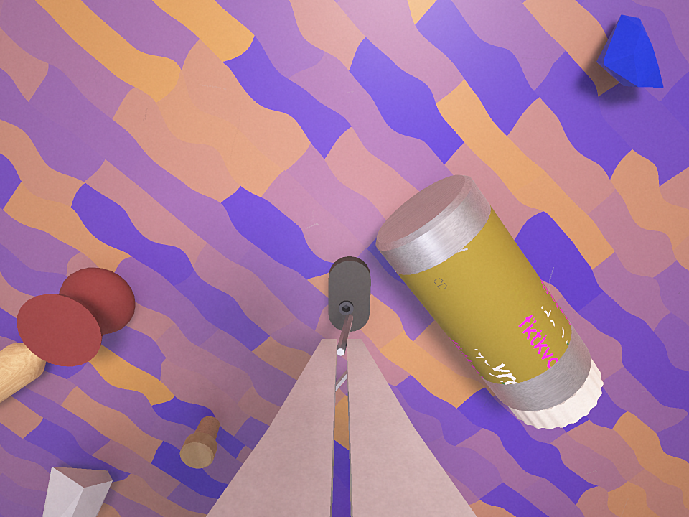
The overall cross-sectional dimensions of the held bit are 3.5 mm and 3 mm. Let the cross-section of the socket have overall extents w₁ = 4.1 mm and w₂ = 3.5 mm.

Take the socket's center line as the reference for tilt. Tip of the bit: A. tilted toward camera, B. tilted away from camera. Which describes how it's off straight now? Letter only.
B

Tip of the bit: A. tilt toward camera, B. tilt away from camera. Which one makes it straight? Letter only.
A

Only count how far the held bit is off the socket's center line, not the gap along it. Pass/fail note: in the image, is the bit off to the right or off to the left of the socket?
Off to the right

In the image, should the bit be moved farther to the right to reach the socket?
No

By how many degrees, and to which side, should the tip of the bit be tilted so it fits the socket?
7° to the left

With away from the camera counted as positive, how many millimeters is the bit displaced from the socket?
-4 mm
